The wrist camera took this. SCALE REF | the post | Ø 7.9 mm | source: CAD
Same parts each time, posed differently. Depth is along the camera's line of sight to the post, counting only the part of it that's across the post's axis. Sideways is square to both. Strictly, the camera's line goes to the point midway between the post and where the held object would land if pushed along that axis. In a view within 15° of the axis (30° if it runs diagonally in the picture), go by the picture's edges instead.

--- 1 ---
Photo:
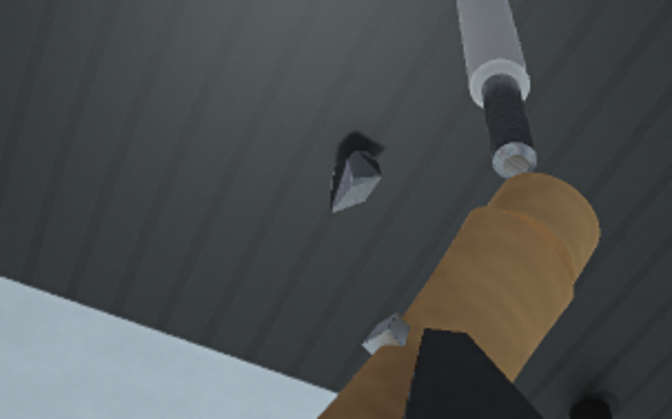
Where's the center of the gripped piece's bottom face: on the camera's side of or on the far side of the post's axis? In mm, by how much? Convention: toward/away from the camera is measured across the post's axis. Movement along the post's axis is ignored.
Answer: Far side, 1.2 mm
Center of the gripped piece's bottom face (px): (547, 217)
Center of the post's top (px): (515, 166)

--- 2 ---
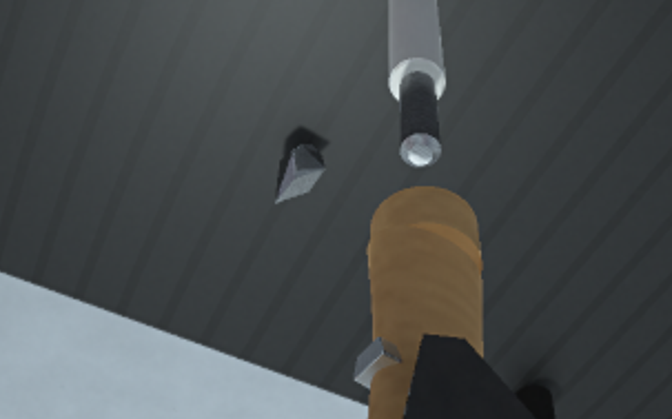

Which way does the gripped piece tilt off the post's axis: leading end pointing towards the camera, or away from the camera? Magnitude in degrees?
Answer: 0.0 deg

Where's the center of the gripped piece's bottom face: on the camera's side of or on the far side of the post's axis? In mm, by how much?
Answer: 0.0 mm
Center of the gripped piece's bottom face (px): (424, 229)
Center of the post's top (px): (420, 155)

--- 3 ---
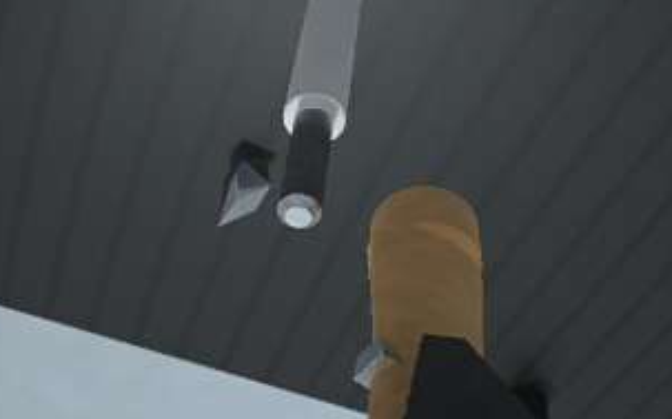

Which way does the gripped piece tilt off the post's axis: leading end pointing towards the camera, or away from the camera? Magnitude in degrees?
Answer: Away, 4.2 deg
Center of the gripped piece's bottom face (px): (424, 229)
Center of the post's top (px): (298, 217)

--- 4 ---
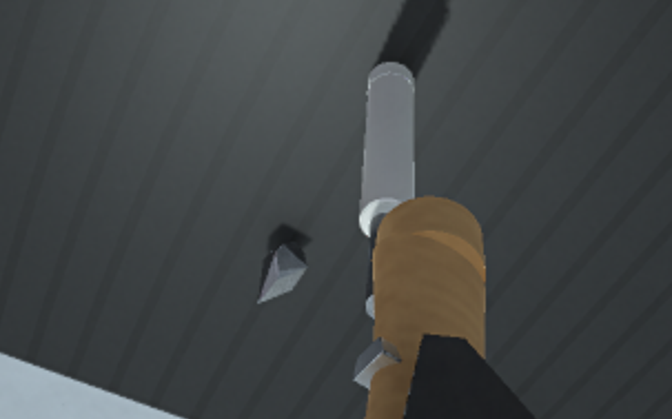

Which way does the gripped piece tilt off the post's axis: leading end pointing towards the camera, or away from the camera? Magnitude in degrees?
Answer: Away, 2.7 deg

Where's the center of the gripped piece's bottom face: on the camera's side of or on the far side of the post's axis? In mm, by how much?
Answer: Camera's side, 24.4 mm
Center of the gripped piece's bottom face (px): (429, 240)
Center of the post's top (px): (384, 311)

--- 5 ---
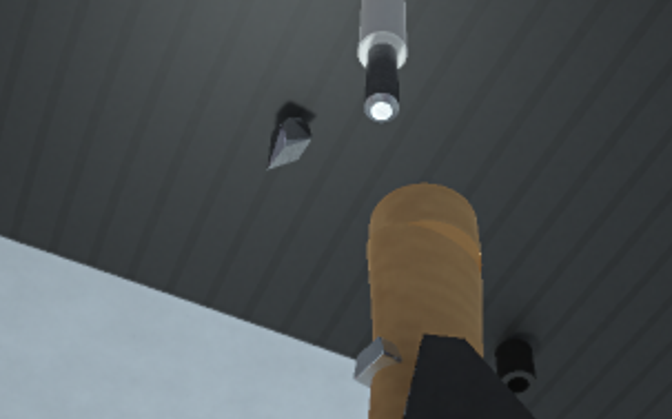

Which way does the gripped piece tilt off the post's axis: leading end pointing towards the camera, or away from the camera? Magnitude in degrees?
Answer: Towards, 0.4 deg

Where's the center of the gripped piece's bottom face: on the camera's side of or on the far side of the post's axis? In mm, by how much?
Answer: Camera's side, 8.9 mm
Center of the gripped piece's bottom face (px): (423, 226)
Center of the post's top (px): (381, 111)

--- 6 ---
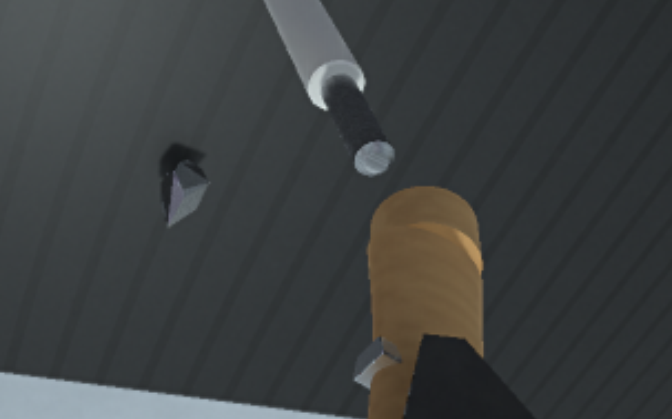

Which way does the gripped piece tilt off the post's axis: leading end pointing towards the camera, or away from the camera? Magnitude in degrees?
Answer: Away, 8.9 deg

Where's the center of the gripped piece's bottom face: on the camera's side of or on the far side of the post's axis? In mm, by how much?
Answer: Far side, 1.4 mm
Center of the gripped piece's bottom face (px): (424, 229)
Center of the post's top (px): (376, 163)

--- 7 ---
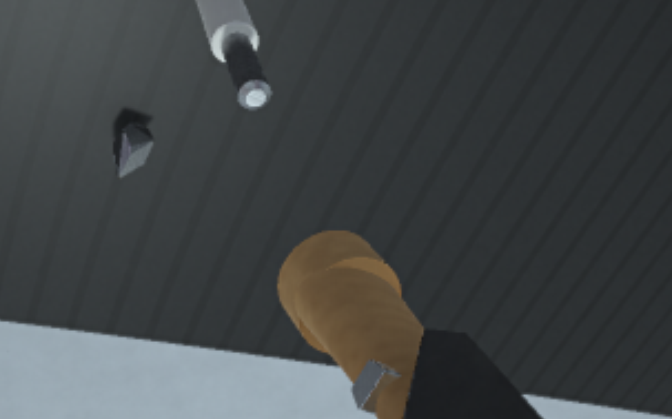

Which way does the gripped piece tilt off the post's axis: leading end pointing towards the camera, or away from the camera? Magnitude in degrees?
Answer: Away, 7.9 deg

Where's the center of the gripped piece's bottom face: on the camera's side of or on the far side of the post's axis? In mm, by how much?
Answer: Camera's side, 1.6 mm
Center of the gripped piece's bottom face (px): (327, 277)
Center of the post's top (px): (255, 98)

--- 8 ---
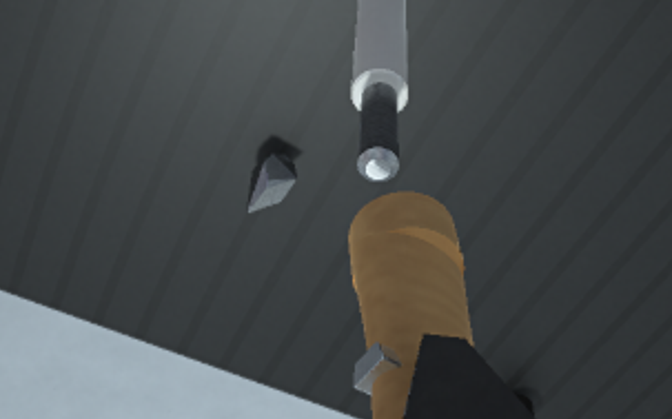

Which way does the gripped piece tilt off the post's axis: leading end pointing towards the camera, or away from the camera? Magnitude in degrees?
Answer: Away, 1.0 deg

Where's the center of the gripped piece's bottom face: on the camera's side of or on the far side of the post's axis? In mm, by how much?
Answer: Far side, 0.7 mm
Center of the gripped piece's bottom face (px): (401, 235)
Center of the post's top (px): (378, 169)
